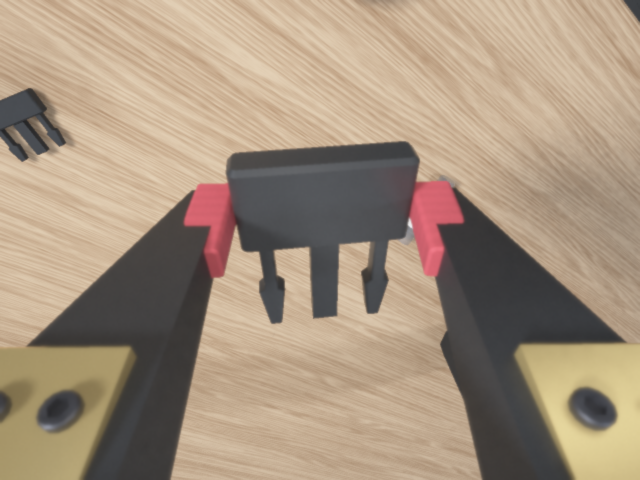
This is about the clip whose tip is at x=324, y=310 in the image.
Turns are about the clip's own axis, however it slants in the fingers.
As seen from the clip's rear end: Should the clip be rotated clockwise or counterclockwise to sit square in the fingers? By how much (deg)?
Clockwise, 7°
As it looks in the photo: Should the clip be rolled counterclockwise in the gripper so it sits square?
No
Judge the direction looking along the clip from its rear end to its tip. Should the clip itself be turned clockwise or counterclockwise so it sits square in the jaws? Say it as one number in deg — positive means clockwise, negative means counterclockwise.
7
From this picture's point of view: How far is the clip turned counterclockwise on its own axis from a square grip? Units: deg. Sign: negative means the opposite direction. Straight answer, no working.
7
